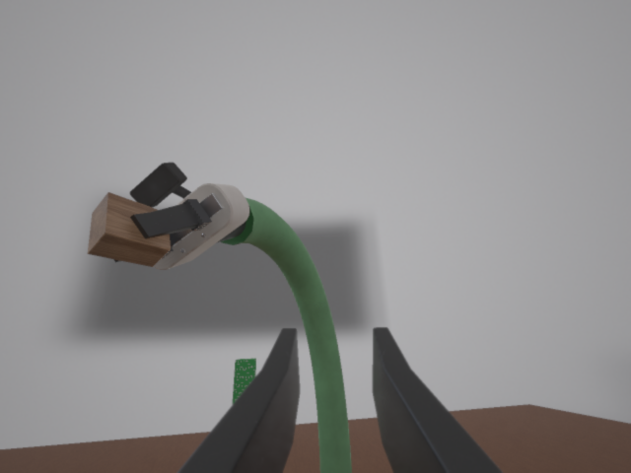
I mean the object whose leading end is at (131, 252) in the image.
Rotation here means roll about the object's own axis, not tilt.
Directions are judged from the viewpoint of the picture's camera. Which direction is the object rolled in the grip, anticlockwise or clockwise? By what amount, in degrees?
anticlockwise, 8°
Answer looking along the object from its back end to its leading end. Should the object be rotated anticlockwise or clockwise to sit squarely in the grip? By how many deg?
anticlockwise, 8°
